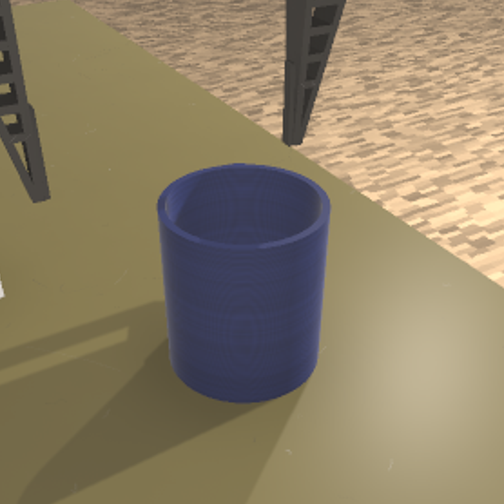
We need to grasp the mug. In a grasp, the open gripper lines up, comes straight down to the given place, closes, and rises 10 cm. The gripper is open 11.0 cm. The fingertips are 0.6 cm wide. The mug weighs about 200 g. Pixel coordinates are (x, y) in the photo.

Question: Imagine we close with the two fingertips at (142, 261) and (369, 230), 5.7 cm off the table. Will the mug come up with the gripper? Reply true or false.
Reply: true
